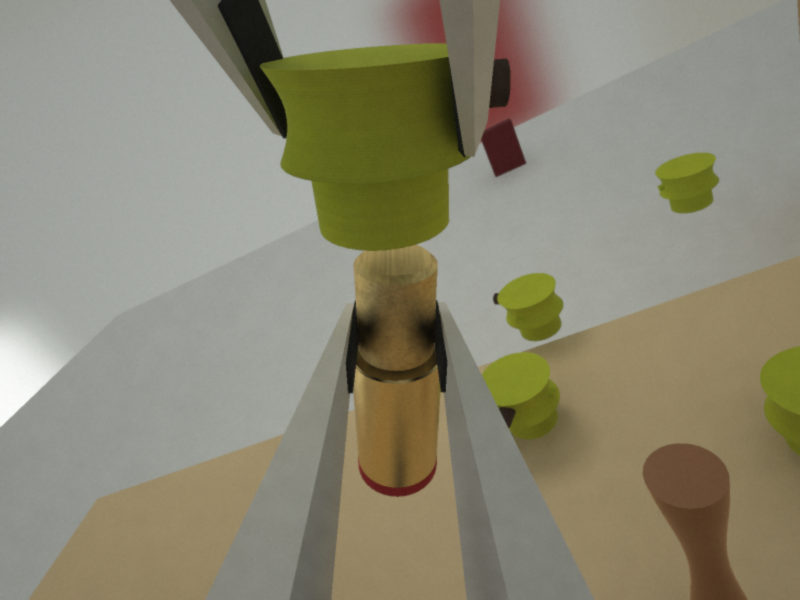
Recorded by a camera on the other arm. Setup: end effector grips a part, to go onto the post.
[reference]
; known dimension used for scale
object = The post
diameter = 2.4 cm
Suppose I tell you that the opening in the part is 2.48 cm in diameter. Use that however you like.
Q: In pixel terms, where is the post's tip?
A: [395, 257]
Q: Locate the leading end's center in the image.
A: [384, 222]
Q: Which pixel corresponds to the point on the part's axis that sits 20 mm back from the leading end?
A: [377, 145]
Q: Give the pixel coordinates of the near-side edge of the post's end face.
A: [396, 275]
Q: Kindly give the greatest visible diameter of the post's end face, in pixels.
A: 71
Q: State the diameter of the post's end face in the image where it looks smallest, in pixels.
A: 33
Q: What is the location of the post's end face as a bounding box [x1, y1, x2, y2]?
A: [359, 241, 431, 275]
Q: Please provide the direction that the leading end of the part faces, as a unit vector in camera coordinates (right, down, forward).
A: [0.07, 0.84, 0.53]
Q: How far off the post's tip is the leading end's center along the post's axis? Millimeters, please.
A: 12 mm
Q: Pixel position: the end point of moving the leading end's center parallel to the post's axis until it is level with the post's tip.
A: [385, 261]
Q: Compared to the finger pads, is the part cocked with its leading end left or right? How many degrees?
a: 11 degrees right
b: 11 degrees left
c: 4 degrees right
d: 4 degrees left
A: c
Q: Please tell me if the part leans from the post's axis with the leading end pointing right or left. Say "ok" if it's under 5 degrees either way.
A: ok
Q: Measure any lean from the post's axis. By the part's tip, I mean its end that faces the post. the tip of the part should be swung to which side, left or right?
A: left
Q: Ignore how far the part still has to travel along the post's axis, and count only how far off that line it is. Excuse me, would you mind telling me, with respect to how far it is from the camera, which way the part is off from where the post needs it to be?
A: Too near the camera
